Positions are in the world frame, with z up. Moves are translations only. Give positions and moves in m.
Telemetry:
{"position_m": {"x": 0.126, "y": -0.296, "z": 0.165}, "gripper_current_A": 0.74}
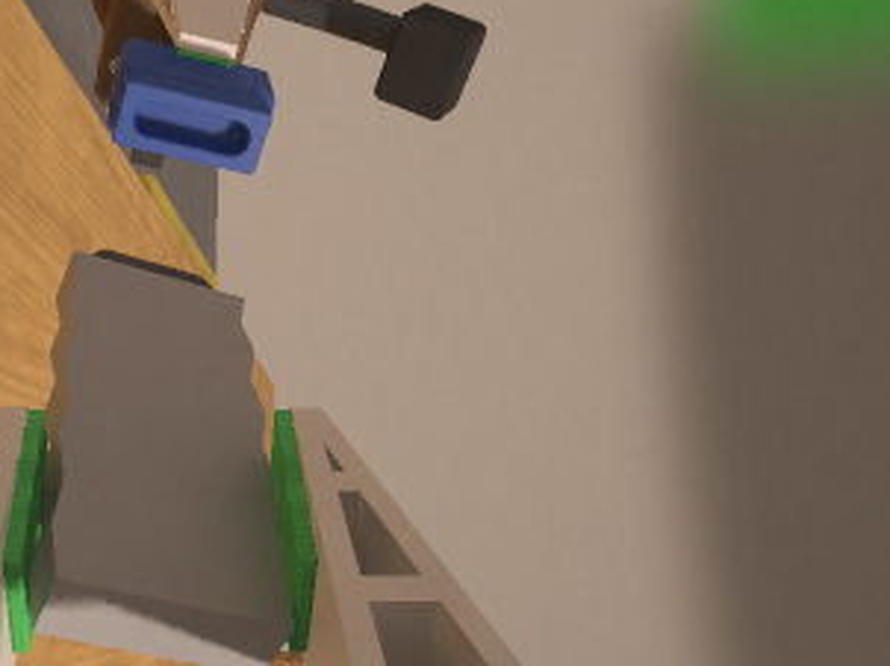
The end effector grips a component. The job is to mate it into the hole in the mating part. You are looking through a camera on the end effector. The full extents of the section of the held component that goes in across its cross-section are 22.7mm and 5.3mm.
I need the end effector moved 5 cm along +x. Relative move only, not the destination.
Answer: {"x": 0.050, "y": 0.000, "z": 0.000}
